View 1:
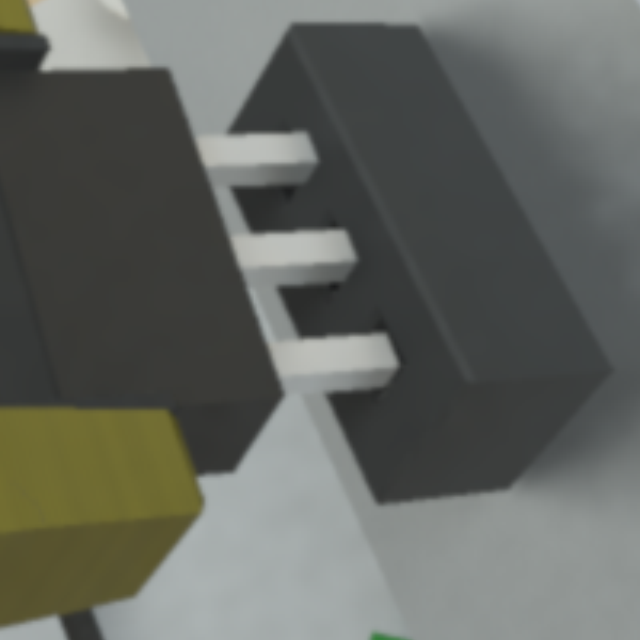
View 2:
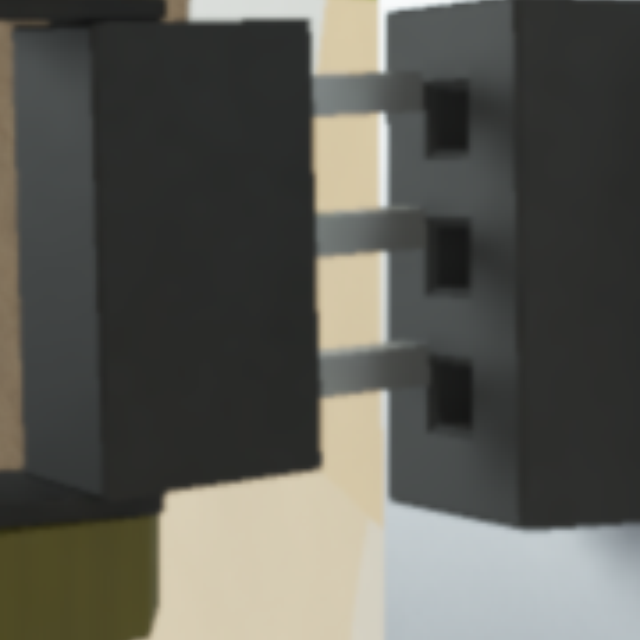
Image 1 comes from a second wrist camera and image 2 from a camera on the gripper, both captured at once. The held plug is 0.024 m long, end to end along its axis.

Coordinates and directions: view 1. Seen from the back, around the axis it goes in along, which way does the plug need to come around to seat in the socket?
Counterclockwise

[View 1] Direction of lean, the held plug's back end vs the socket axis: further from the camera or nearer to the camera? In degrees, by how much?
6° further

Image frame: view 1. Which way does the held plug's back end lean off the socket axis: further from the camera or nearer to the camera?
Further

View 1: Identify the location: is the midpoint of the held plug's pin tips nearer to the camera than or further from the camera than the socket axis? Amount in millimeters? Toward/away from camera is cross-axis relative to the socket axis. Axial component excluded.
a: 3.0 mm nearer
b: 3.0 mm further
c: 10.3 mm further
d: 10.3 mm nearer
a

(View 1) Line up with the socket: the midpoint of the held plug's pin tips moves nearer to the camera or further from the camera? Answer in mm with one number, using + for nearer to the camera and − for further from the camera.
-3.0
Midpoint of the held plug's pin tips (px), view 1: (344, 255)
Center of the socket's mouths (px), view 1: (327, 257)
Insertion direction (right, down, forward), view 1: [0.90, -0.01, 0.44]
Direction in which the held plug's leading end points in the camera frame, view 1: [0.94, -0.02, 0.35]
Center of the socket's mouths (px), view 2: (447, 257)
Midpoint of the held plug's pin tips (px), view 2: (412, 226)
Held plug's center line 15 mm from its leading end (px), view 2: (200, 244)
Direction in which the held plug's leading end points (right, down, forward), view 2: [0.86, -0.03, 0.50]
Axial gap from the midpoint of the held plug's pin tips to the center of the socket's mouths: 0.8 mm
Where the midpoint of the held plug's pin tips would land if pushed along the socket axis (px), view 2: (423, 226)
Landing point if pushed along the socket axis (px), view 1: (353, 255)

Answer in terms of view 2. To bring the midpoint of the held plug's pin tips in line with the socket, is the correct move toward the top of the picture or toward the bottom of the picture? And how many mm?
1.8 mm down

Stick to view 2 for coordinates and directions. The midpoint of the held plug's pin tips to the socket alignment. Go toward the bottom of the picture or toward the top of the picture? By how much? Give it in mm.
1.8 mm down

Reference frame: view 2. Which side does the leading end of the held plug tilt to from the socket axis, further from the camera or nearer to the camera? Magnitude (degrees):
5° further
